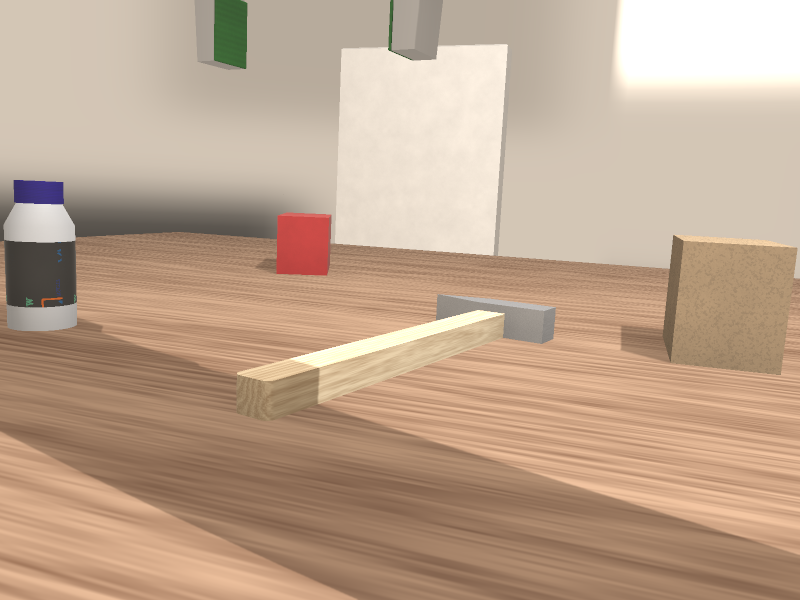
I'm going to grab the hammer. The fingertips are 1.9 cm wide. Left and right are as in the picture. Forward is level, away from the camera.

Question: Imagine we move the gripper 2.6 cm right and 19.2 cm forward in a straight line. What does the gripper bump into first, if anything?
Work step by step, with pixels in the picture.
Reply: Path of the gripper's tip: (310, 60) to (385, 117)
Height above the table: 14.6 cm to 14.6 cm
Nothing is in the way.
Answer: Nothing
